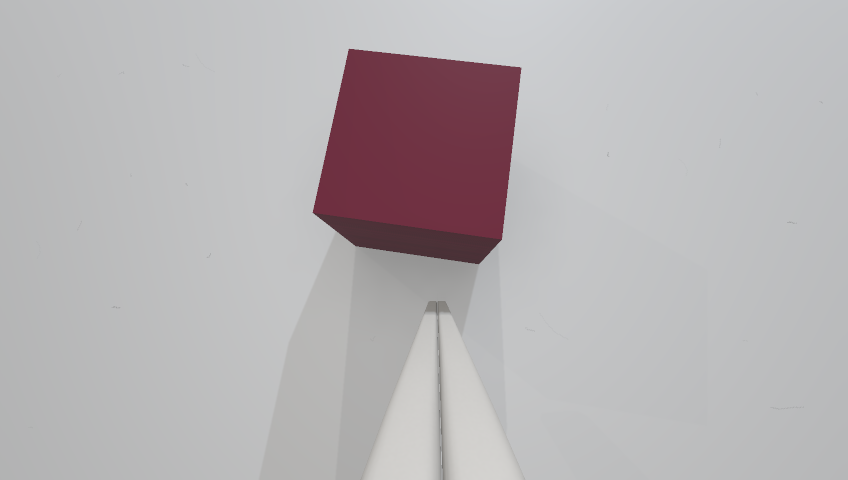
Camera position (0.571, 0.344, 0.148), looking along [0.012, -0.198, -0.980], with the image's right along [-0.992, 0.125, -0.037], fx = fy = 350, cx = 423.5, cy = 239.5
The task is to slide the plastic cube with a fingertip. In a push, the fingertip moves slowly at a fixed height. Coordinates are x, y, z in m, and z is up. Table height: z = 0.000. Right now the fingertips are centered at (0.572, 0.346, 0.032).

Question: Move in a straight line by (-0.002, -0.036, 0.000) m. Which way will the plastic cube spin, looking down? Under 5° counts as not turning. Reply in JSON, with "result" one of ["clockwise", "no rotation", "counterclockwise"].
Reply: {"result": "no rotation"}
